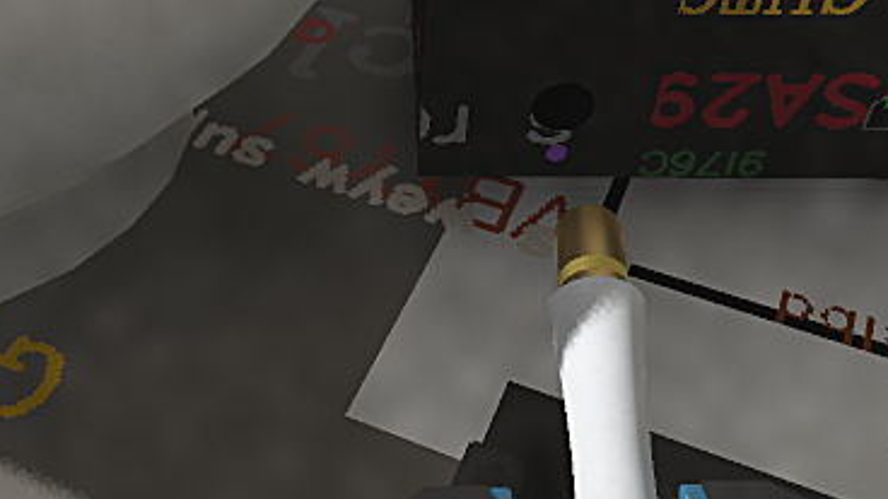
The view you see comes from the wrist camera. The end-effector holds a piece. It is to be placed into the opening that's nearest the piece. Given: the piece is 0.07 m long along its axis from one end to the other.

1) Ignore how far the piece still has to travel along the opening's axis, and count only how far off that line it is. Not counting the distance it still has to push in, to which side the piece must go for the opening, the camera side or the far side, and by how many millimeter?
To the far side, 2.8 mm.
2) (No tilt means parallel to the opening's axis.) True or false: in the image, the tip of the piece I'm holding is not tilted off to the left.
True
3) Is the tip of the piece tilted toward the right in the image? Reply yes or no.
yes
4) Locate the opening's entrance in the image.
(563, 107)
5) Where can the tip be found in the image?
(587, 226)
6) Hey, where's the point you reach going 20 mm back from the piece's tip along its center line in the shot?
(608, 426)
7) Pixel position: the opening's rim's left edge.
(531, 113)
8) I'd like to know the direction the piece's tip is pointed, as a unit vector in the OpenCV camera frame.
[0.08, -0.70, 0.71]
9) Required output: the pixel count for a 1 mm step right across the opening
10.4
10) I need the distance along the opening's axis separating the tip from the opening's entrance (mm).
18.7 mm
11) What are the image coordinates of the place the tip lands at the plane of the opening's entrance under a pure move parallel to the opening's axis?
(561, 85)
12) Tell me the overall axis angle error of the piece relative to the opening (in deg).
3 degrees
